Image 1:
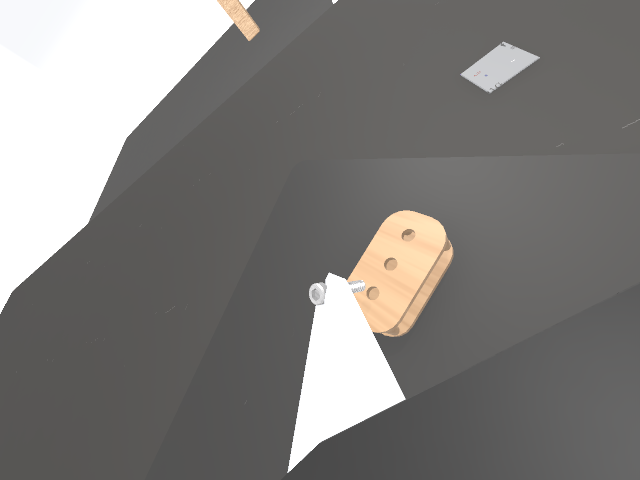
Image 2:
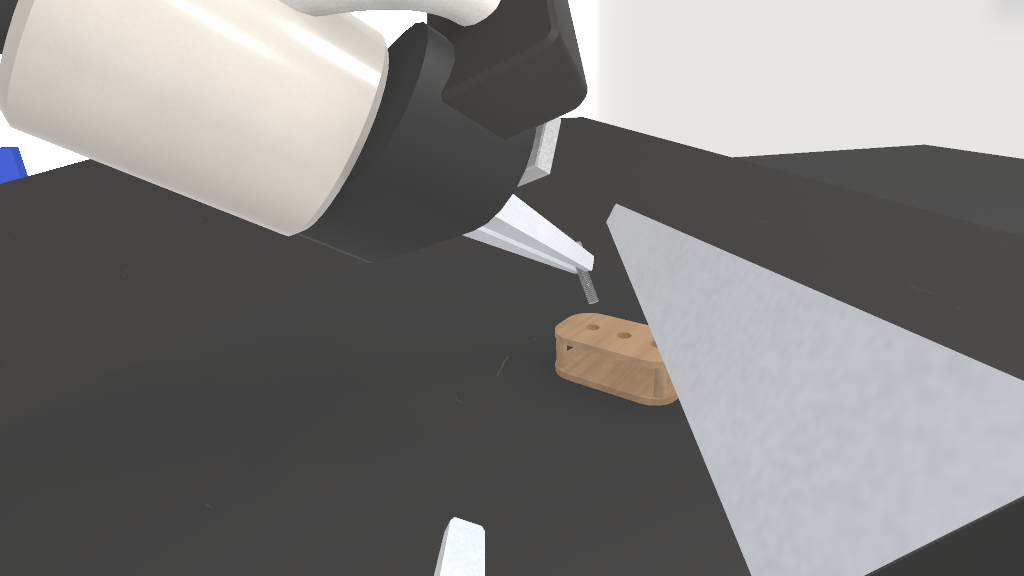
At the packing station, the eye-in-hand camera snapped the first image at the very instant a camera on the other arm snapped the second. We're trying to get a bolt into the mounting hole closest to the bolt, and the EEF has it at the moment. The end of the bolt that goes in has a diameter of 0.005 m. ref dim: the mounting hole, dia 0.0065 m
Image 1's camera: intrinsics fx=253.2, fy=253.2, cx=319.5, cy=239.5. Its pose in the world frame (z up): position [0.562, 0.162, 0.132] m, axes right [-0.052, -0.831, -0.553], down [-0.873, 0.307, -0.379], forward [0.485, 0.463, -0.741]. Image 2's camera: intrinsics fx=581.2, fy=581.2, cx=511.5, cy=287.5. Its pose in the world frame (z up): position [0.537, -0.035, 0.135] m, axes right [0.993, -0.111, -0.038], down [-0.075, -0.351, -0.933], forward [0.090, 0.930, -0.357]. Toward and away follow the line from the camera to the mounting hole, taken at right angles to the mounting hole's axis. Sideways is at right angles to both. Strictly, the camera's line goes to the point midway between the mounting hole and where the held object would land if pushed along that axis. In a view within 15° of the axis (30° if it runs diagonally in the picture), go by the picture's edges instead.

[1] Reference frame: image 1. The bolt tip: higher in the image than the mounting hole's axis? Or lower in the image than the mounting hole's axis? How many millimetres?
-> higher, 0.4 mm
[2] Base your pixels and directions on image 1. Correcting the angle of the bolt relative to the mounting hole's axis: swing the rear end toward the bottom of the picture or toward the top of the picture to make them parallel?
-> up
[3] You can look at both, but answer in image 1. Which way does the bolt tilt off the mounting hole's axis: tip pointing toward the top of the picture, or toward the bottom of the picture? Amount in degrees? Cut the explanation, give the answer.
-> up, 22 deg
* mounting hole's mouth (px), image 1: [372, 293]
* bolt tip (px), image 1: [361, 285]
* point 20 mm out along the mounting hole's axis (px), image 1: [353, 282]
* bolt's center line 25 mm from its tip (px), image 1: [322, 293]
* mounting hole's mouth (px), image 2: [592, 327]
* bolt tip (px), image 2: [593, 302]
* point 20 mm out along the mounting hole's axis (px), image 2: [592, 287]
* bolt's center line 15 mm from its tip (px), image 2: [582, 271]
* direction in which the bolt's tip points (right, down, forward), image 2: [0.36, 0.92, 0.15]
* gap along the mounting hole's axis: 12.6 mm
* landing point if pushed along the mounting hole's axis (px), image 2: [593, 327]
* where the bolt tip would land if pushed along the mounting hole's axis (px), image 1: [372, 292]
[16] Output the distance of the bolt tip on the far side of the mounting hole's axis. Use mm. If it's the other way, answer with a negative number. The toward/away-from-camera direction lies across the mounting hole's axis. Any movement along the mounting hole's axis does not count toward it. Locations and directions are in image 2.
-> 0.1
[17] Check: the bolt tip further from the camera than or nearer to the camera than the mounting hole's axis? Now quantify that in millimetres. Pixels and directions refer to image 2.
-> further, 0.1 mm
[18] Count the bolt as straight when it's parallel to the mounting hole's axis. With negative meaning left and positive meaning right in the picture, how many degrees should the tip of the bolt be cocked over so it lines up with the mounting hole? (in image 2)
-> -20°
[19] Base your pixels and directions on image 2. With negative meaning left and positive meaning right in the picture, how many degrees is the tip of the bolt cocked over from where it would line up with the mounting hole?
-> 20°
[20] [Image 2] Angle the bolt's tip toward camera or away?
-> away
